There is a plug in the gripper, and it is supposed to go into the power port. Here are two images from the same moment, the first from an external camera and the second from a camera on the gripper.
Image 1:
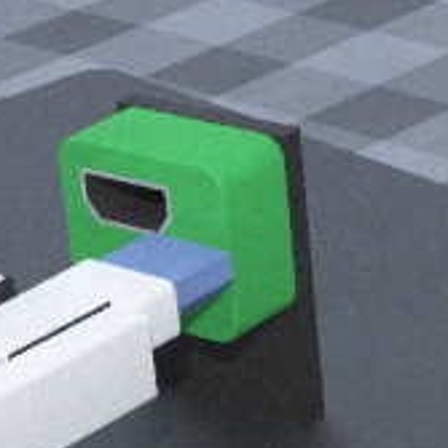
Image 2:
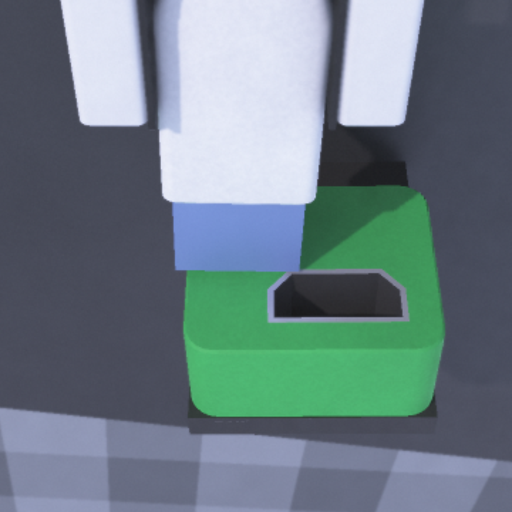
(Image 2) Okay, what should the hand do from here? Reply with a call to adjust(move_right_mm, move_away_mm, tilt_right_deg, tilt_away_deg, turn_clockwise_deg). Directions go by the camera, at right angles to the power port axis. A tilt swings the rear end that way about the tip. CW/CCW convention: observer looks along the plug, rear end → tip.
adjust(16.7, -8.8, -3, -1, 1)
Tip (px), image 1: [194, 263]
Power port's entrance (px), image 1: [126, 203]
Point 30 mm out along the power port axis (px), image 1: [22, 259]
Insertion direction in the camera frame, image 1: [0.61, -0.40, 0.68]
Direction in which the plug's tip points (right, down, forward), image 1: [0.65, -0.40, 0.65]
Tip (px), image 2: [237, 252]
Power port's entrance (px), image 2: [336, 295]
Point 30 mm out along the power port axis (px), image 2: [345, 162]
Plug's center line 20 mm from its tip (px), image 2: [239, 165]
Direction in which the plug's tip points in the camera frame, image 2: [-0.02, 0.65, 0.76]
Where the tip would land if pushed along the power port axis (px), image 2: [237, 254]
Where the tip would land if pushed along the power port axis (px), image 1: [196, 261]
